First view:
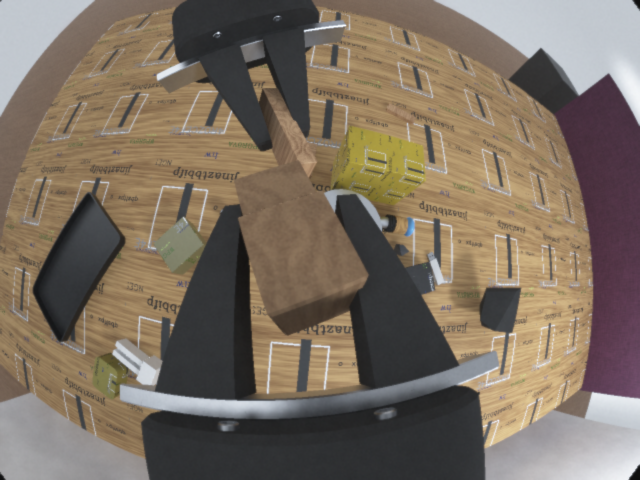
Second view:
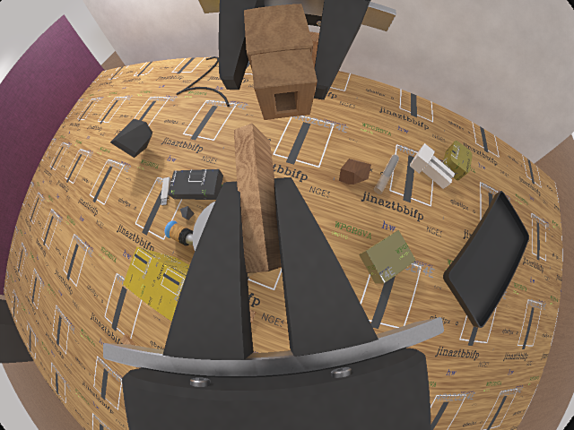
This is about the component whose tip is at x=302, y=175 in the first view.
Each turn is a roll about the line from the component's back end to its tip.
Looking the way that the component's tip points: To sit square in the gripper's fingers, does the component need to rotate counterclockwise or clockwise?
clockwise
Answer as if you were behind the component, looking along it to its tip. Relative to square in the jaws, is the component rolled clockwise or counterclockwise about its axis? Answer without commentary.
counterclockwise
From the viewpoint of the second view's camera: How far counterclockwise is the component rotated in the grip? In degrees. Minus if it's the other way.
23
